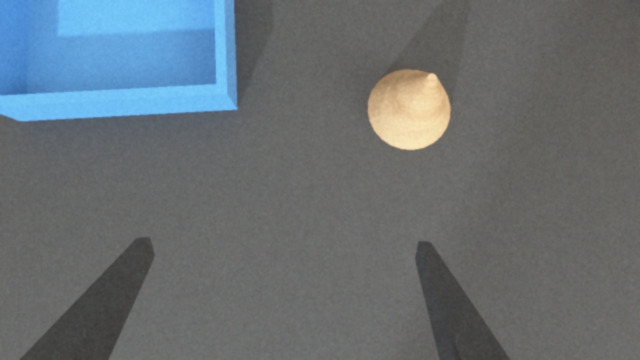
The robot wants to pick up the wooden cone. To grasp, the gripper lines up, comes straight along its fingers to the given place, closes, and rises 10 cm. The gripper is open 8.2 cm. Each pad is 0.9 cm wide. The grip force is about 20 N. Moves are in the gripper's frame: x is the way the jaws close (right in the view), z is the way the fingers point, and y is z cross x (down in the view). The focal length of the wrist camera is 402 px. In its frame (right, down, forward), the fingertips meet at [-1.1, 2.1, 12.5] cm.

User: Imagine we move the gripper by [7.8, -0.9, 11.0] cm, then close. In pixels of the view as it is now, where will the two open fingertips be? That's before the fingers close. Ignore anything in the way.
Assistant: [370, 95] and [524, 98]

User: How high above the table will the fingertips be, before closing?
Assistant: 1.3 cm

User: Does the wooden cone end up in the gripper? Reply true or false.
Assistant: true
